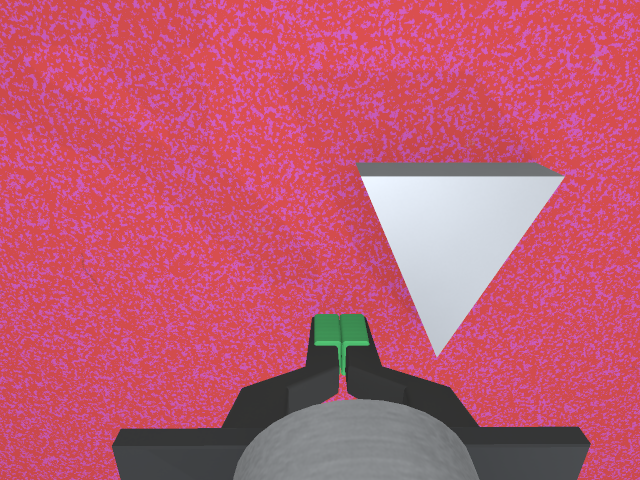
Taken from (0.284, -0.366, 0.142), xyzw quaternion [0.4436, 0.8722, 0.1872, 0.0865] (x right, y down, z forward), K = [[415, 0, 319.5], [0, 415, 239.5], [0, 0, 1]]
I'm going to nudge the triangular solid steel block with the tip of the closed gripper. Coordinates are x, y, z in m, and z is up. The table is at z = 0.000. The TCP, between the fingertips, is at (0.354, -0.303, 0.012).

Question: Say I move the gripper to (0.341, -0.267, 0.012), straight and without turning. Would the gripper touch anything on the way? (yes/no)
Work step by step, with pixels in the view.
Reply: Path of the gripper's tip: (338, 329) to (433, 351)
Height above the table: 0.012 m to 0.012 m
After 0.024 m, a finger hits the triangular solid steel block at (430, 342).
Answer: yes

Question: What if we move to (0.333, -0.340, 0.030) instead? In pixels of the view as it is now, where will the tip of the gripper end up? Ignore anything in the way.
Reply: (285, 257)

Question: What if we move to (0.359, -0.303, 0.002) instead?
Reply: (329, 322)

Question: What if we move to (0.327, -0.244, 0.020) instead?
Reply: (510, 369)
